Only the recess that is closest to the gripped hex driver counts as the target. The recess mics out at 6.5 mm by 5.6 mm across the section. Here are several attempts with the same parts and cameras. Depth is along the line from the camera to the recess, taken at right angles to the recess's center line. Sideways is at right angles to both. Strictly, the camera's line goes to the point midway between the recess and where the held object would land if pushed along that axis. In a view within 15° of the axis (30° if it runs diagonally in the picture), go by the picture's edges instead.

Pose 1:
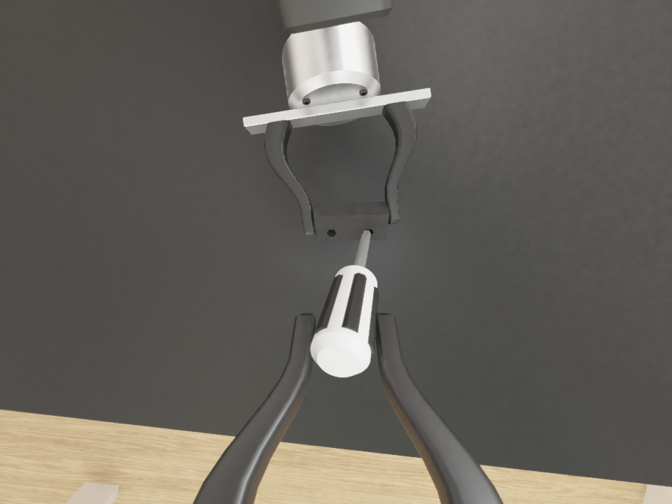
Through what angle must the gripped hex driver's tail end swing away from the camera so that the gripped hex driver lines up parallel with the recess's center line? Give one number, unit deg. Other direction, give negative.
15

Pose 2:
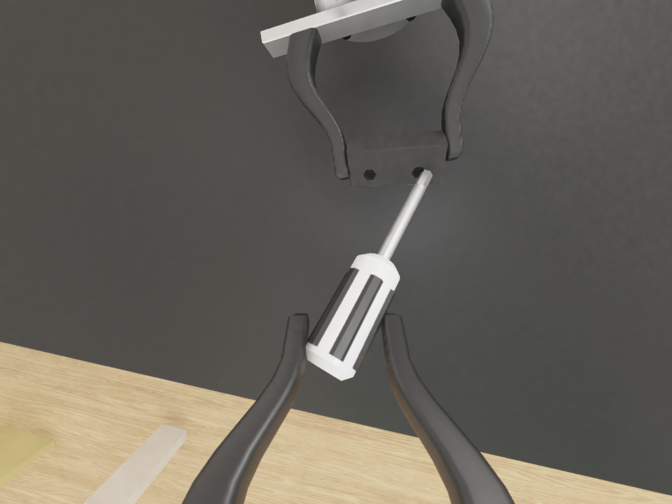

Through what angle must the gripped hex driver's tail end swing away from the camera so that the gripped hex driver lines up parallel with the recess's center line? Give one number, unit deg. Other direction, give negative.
-8

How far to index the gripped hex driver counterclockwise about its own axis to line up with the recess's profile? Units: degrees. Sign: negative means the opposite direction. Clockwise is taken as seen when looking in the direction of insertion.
3

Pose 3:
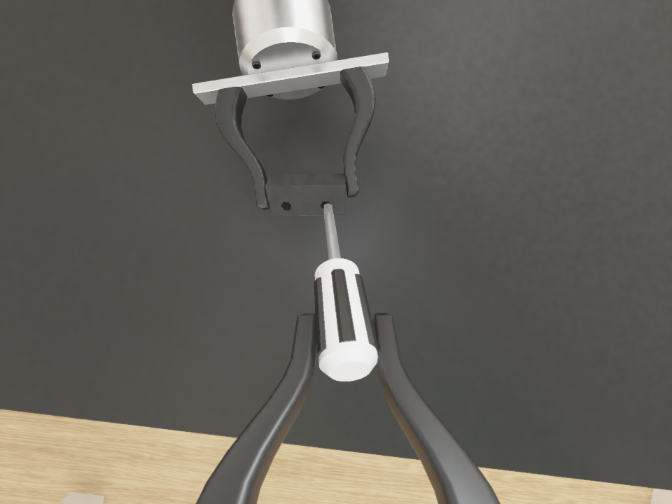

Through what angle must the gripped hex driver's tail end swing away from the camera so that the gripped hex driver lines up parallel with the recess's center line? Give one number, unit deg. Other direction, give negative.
0

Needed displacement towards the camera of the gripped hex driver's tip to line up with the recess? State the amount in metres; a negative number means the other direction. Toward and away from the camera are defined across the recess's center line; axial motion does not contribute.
0.0004

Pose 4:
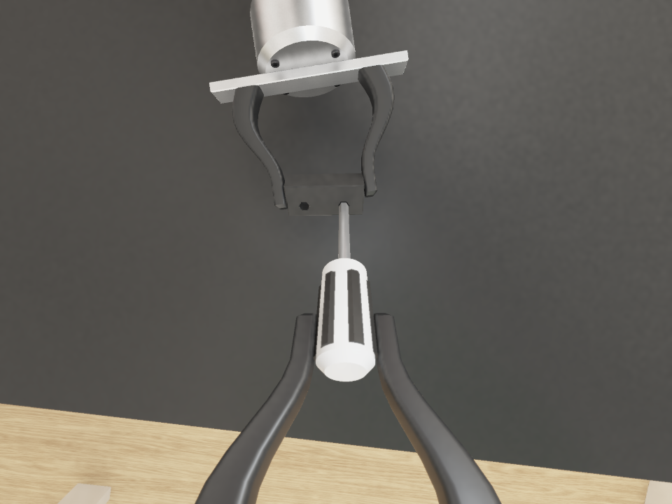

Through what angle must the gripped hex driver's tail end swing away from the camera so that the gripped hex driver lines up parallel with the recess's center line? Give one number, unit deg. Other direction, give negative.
0

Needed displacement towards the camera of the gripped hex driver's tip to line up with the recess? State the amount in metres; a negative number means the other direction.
0.0000

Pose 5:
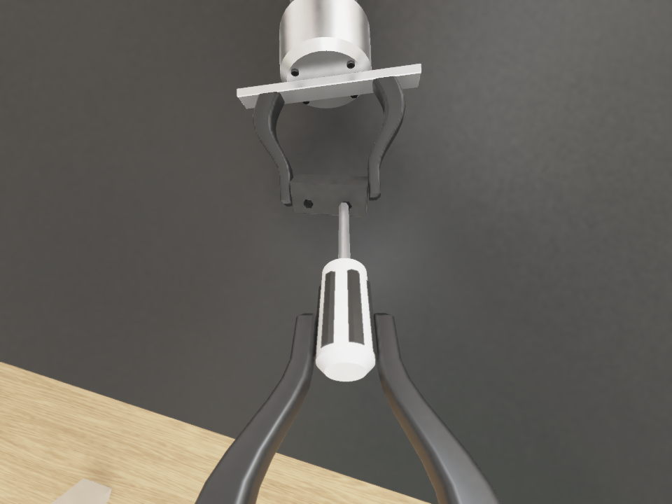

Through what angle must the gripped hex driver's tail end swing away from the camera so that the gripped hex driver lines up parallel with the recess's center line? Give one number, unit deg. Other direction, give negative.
-4

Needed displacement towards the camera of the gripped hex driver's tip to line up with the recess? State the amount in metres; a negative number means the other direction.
-0.0002

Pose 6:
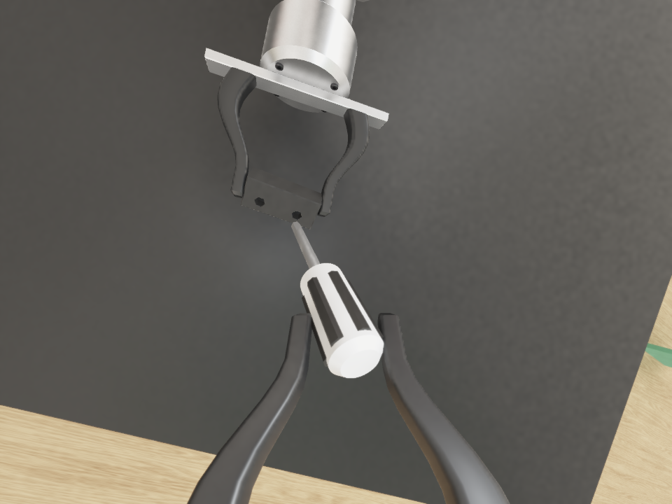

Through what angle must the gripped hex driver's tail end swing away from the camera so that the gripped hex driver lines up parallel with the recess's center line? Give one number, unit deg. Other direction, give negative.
9

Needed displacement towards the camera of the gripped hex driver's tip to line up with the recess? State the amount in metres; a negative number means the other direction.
0.0015

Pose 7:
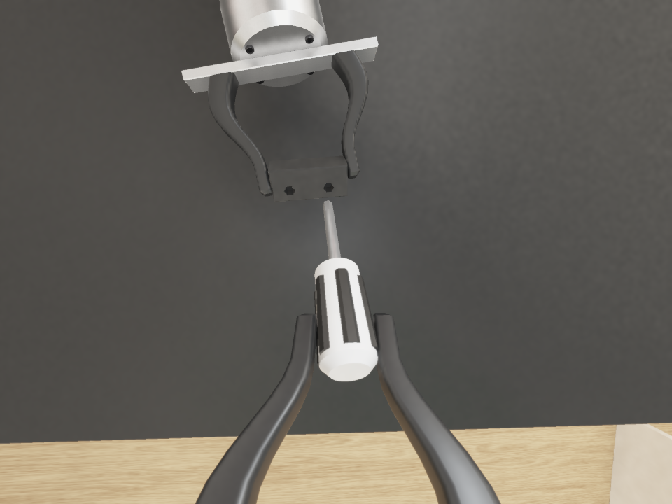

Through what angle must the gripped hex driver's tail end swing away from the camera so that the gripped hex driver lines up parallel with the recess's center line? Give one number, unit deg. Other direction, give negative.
-2

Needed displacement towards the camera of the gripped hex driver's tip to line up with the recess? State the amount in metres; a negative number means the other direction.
0.0050

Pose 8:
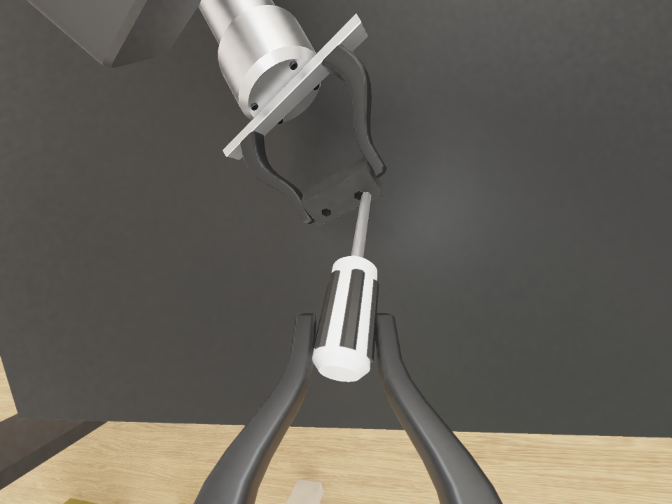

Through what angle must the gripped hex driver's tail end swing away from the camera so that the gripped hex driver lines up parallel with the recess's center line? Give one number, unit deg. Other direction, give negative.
-3

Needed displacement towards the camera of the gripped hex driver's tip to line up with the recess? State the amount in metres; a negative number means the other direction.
-0.0020
